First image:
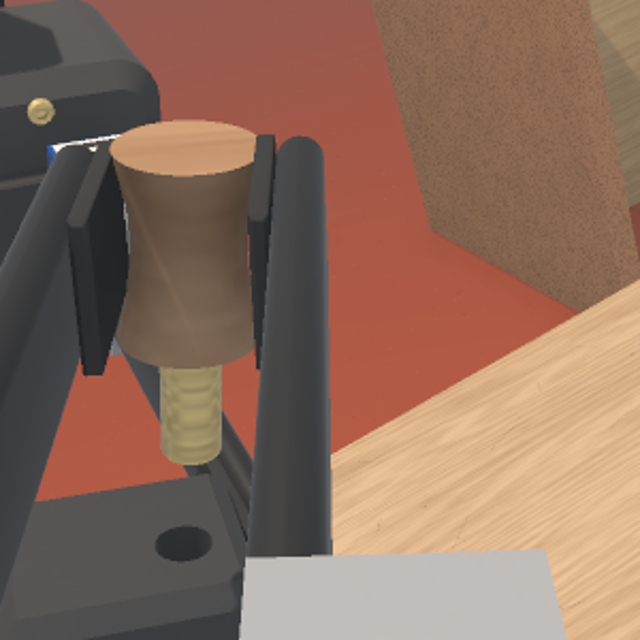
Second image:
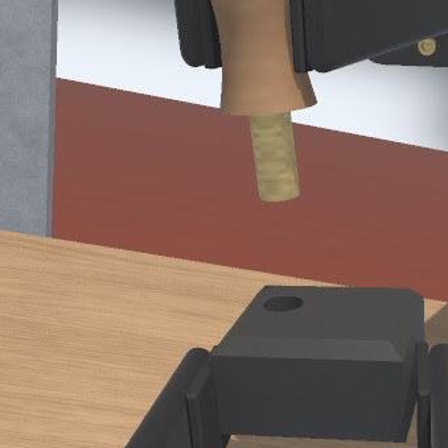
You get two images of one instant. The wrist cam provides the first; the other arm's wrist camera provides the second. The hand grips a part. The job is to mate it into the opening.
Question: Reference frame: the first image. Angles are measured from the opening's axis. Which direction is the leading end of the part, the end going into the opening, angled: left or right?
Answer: left
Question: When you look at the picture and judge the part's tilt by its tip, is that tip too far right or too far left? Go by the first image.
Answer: The tip is too far left.
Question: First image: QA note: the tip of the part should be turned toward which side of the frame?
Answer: Right
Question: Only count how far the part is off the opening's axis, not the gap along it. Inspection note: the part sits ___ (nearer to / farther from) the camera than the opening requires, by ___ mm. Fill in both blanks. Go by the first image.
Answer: Nearer to, 6.0 mm
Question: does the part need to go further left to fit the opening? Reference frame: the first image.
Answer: yes
